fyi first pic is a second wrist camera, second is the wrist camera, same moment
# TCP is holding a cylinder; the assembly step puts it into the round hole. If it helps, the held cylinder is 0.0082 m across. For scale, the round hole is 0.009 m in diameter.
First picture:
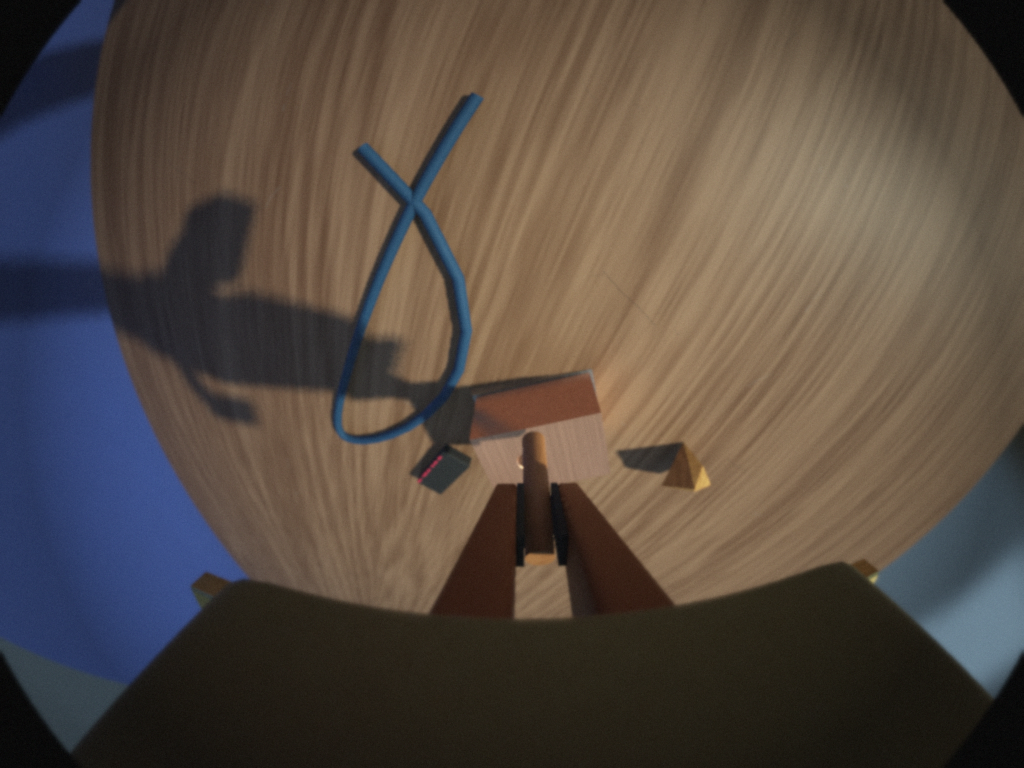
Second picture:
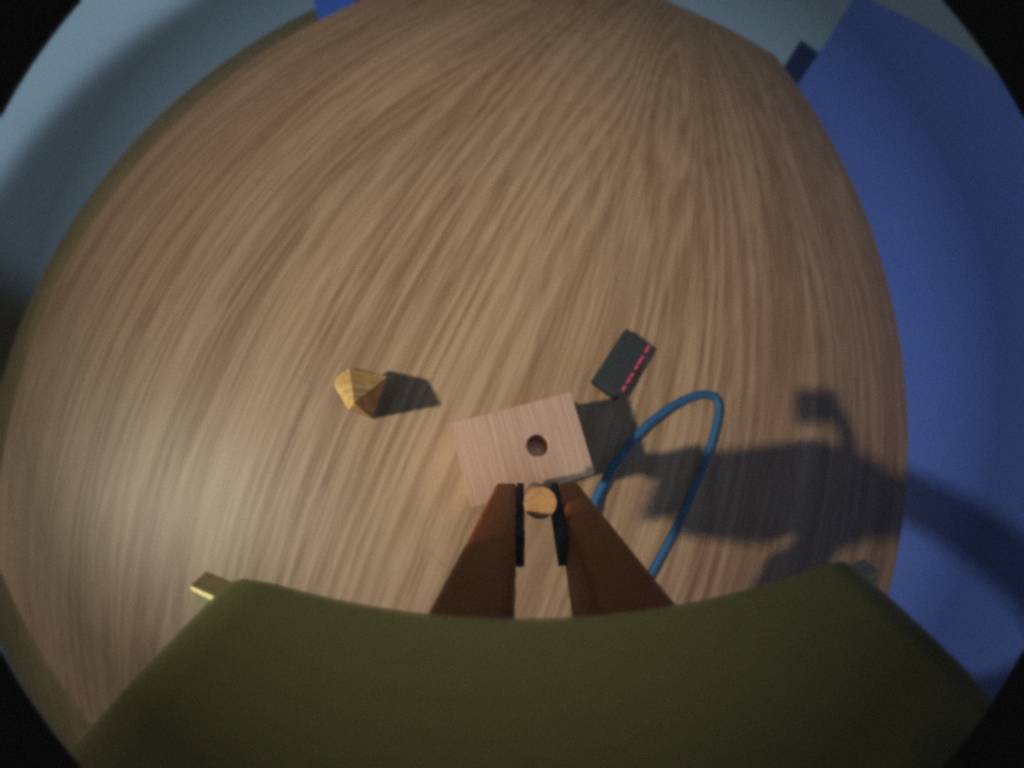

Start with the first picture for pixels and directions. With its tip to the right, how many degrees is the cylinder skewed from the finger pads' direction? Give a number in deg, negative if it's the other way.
-1

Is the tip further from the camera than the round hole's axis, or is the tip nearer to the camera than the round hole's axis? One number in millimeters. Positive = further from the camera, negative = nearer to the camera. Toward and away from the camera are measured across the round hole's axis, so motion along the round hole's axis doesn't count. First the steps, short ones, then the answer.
Tip at (533, 439), round hole at (528, 461)
Gap along the axis ≈ 7.2 mm
Pushed straight in, it lands at (532, 426)
Its miss has a component of 34.2 px nearer to the camera
Scale that way ≈ 1.84 px/mm
Offset = 34.2 / 1.84 = 18.6 mm
Answer: -18.6

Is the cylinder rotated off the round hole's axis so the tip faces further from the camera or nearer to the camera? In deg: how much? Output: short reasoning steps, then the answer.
If it were straight, the cylinder would be seen about 43° from end-on
It's seen about 43° from end-on
Its back end leans 43 - 43 = 0°
Answer: 0 degrees

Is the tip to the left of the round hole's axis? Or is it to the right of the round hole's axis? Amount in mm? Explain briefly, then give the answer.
Tip at (533, 439), round hole at (528, 461)
Gap along the axis ≈ 7.2 mm
Pushed straight in, it lands at (532, 426)
Its miss has a component of 5.4 px to the right
Scale that way ≈ 2.55 px/mm
Offset = 5.4 / 2.55 = 2.1 mm
Answer: Right, 2.1 mm
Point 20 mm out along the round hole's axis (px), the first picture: (529, 499)
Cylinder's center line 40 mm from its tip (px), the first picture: (538, 534)
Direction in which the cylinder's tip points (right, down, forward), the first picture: [0.00, -0.55, 0.83]
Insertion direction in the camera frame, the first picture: [0.02, -0.56, 0.83]
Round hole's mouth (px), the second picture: (537, 445)
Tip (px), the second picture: (535, 492)
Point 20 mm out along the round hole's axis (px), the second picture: (540, 440)
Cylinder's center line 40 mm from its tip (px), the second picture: (538, 500)
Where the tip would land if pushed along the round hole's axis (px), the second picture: (534, 491)

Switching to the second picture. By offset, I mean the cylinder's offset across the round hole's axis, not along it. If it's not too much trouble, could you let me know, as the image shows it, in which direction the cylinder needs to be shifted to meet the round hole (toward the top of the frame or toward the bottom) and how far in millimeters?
Toward the top of the frame, 18.6 mm
